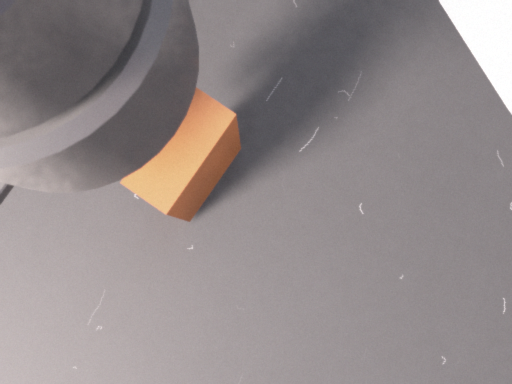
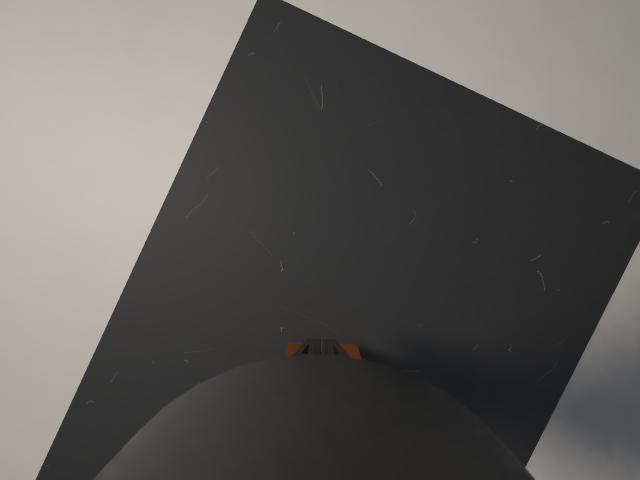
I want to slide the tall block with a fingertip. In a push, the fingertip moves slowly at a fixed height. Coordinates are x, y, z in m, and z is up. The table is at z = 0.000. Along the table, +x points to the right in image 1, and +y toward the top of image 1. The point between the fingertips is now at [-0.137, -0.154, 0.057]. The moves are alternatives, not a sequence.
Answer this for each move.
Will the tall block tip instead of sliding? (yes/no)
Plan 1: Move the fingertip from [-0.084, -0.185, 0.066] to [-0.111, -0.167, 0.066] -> yes
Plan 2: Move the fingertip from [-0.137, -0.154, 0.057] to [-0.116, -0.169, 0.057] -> yes
